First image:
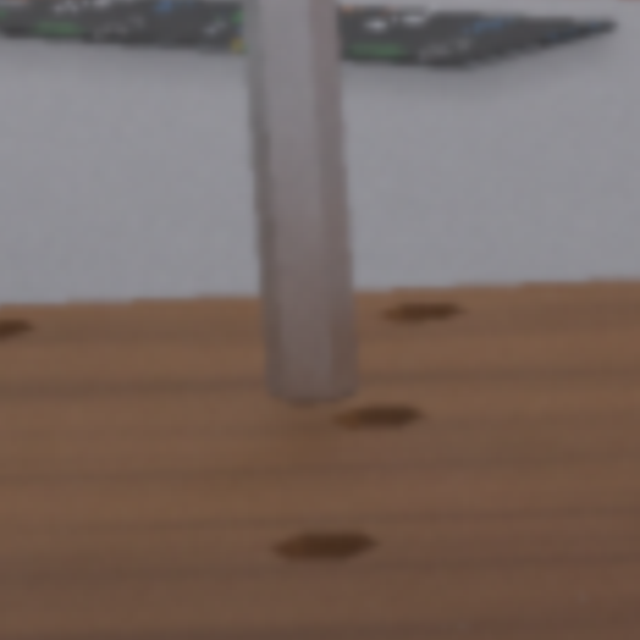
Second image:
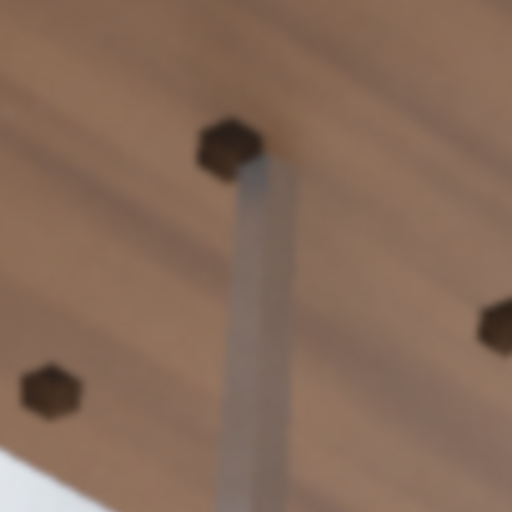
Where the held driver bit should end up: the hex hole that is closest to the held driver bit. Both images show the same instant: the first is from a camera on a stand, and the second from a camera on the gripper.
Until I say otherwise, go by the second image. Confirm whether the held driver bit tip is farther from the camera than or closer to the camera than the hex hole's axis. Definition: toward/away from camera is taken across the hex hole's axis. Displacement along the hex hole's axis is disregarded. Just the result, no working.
farther

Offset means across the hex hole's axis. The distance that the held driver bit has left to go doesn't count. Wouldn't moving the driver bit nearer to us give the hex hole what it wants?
Yes

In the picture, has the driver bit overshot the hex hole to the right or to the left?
It has overshot to the right.

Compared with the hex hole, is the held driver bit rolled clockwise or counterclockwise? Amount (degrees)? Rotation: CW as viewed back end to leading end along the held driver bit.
counterclockwise, 2°

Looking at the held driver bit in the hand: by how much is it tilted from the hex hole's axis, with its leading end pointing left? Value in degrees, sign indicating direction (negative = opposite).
-1

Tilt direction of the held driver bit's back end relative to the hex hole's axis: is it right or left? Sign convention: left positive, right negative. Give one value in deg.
1

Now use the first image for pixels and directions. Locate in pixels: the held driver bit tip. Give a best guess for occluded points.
(314, 396)

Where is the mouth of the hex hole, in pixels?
(378, 417)

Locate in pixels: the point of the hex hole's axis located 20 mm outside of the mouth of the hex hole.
(353, 92)

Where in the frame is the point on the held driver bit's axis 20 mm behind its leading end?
(292, 70)

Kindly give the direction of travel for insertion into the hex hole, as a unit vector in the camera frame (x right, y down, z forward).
[0.08, 0.99, 0.08]

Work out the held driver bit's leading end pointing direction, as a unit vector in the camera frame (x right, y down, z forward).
[0.07, 1.00, 0.07]

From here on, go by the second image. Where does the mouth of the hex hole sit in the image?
(229, 150)

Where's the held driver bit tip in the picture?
(267, 182)

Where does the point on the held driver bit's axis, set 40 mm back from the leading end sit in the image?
(253, 452)

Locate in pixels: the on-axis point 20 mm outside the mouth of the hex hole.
(224, 271)

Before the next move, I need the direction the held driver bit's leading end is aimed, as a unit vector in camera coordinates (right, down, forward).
[0.02, -0.66, 0.75]

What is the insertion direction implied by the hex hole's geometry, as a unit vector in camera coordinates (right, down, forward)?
[0.01, -0.65, 0.76]

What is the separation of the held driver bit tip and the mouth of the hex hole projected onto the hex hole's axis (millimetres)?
1.4 mm

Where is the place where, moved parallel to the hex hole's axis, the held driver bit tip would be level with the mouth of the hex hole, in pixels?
(268, 174)

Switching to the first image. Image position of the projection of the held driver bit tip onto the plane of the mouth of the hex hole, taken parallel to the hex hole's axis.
(315, 419)
